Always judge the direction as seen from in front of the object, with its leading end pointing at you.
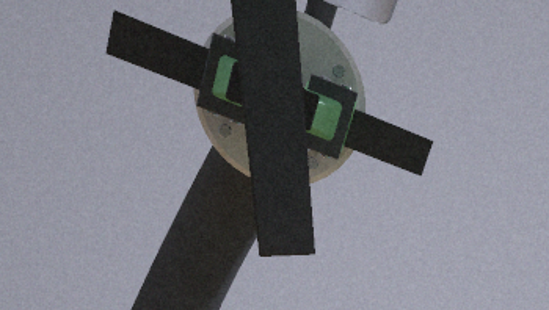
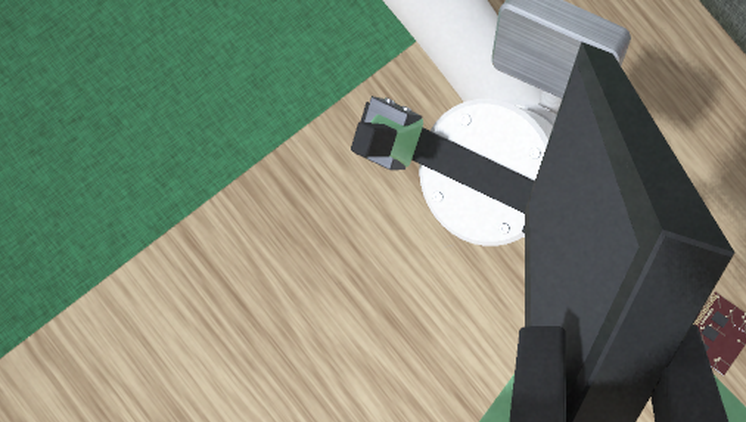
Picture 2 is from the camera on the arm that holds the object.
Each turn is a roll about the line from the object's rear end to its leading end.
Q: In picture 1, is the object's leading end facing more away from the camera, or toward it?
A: toward

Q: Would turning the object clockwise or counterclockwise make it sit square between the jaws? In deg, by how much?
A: 21 deg clockwise
